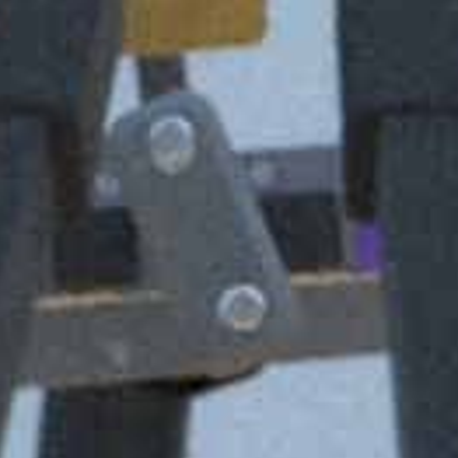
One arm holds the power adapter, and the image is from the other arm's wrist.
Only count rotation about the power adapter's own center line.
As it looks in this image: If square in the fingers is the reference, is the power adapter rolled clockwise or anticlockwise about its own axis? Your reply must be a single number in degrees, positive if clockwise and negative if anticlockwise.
-19

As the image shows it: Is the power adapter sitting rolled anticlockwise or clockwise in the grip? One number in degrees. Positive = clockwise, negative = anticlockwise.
-19

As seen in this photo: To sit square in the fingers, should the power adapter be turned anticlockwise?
No

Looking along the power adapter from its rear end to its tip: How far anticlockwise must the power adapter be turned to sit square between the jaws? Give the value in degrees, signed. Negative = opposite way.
19
